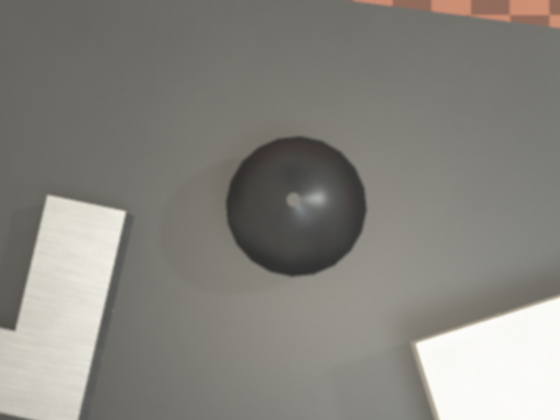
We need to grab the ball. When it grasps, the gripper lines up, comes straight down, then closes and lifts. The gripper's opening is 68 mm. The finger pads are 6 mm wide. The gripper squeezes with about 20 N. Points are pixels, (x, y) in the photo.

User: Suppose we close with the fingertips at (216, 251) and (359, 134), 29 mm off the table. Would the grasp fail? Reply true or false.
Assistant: false
